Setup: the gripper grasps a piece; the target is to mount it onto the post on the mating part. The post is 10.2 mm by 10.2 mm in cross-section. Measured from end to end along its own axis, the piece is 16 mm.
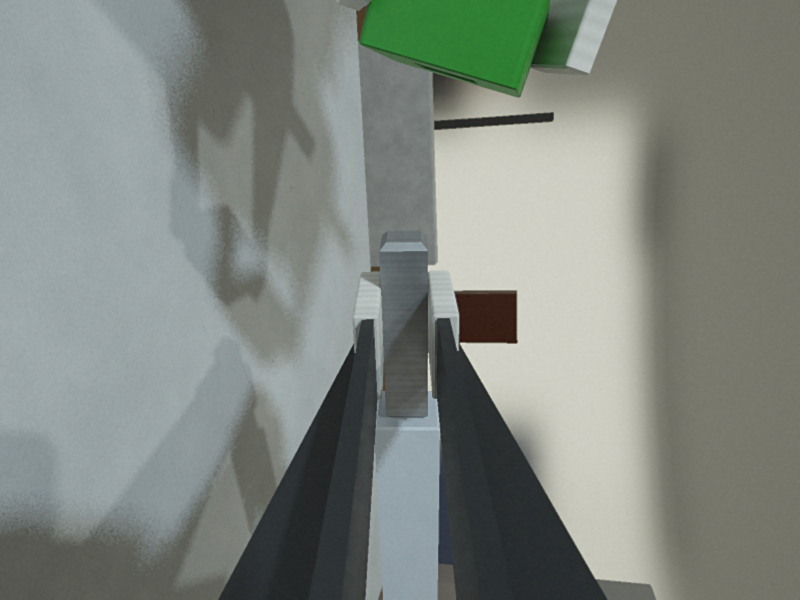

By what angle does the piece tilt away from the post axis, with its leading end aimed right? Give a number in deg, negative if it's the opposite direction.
-17
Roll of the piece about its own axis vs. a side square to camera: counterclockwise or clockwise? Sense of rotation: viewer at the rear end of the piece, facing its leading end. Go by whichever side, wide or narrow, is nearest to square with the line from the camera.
clockwise
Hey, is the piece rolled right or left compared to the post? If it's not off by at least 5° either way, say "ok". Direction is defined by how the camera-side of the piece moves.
left
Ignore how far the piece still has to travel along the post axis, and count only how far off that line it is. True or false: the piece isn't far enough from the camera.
False
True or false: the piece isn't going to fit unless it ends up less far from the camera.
True
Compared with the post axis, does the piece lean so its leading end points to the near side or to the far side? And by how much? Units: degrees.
near side, 6°
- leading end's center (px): (447, 73)
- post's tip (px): (404, 236)
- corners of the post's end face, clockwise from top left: (387, 230), (421, 230), (421, 242), (386, 242)
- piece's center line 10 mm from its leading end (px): (463, 18)
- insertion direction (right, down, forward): [0.02, 0.89, 0.45]
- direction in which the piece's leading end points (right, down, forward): [-0.27, 0.90, 0.35]
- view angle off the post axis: 70°
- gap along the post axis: 32.1 mm
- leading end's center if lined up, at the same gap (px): (401, 76)
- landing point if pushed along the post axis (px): (444, 230)
